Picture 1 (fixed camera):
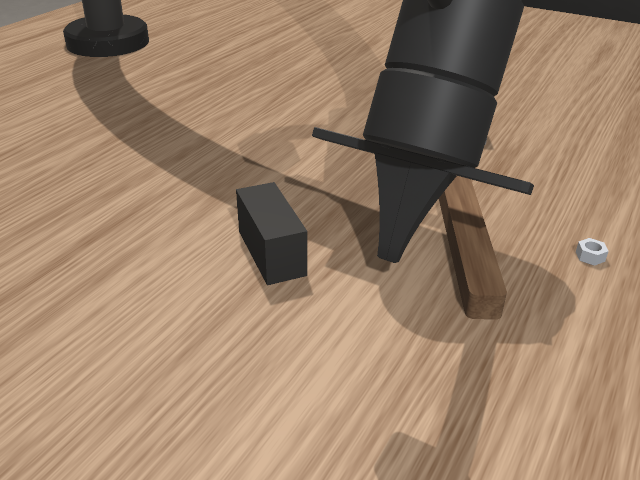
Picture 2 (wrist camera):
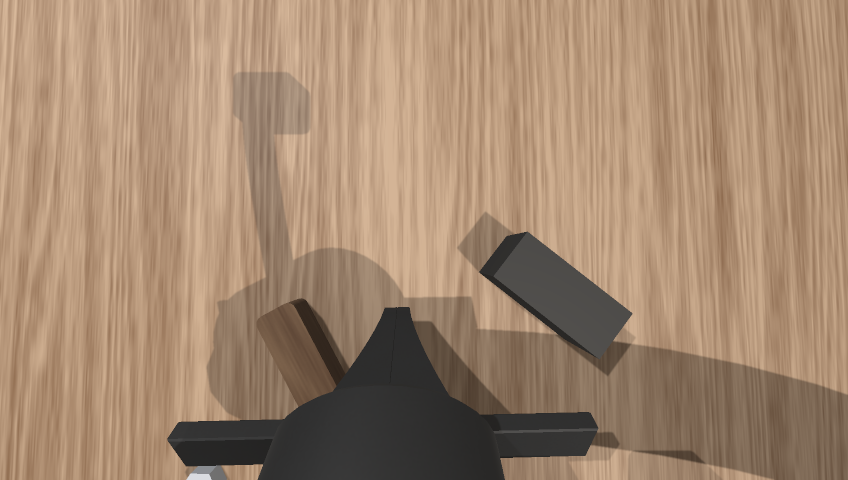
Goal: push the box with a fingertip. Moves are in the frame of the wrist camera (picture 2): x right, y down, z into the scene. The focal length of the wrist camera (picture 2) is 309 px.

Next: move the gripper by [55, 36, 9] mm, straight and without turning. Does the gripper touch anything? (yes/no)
no
